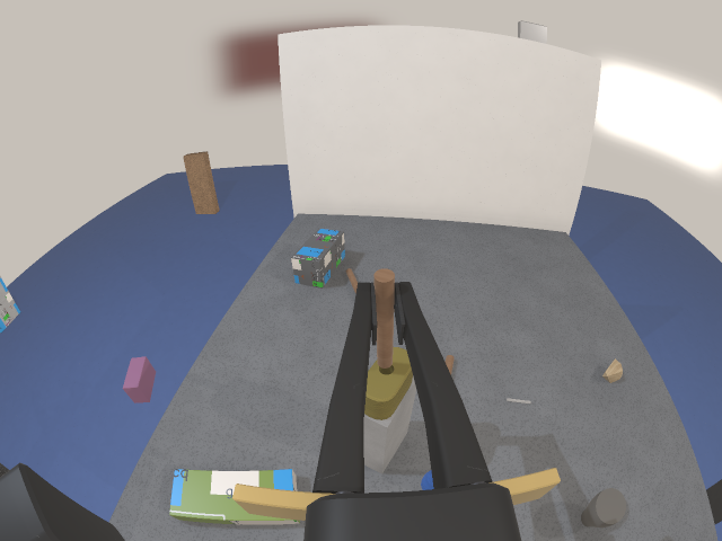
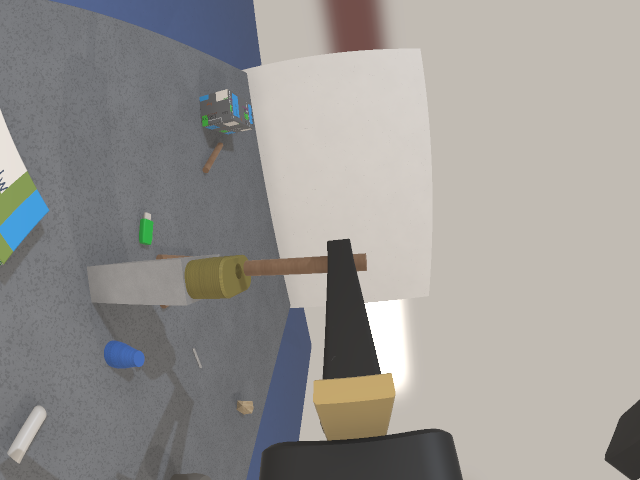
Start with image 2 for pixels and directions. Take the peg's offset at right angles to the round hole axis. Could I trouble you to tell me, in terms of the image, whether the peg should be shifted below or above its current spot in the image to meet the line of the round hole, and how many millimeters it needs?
Below, 2 mm
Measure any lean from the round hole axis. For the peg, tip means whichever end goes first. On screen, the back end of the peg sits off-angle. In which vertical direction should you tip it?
Up
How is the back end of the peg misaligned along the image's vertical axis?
Tilted down
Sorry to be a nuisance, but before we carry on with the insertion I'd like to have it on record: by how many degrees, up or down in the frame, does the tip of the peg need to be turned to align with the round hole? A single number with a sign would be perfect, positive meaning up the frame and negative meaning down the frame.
-2°
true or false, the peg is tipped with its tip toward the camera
false
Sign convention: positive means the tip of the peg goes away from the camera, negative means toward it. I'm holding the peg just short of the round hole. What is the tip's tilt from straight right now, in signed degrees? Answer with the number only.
6
